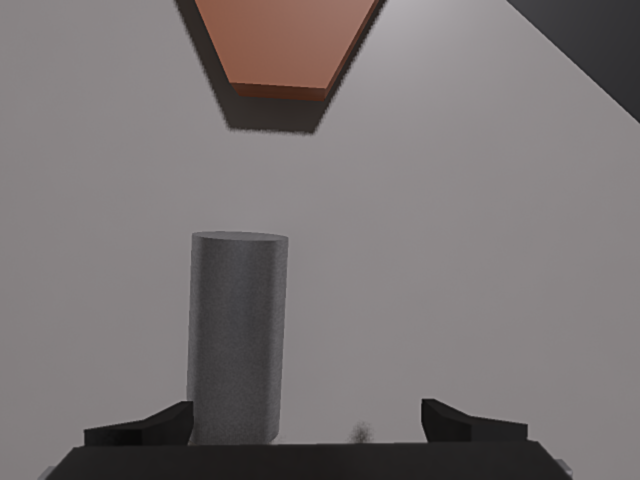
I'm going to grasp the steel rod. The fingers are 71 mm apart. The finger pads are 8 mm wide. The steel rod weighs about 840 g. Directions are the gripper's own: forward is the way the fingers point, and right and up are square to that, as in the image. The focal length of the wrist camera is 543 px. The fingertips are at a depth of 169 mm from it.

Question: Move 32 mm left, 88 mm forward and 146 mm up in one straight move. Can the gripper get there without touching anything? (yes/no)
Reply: no

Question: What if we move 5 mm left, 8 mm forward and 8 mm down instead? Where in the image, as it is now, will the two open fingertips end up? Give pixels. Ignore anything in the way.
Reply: [183, 428] and [400, 426]
